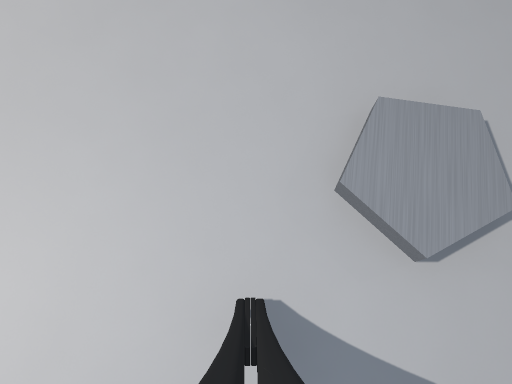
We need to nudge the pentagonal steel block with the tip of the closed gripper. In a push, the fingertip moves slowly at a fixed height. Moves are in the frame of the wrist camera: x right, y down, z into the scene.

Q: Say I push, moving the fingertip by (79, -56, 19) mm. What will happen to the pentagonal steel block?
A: It slides along with almost no turn.

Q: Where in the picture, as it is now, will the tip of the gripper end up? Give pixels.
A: (426, 169)

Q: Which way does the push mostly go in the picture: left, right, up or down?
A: right

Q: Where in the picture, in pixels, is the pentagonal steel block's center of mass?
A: (422, 172)
